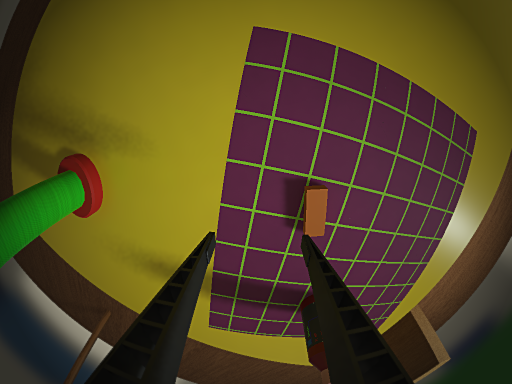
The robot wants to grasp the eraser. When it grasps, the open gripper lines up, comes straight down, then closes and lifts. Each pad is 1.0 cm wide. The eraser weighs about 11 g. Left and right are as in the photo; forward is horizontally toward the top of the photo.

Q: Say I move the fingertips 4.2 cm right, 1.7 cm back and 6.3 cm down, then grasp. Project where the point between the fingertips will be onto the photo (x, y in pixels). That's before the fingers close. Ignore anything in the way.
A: (302, 219)

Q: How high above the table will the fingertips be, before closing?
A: 2.0 cm

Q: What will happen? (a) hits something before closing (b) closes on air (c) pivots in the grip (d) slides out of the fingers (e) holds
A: b
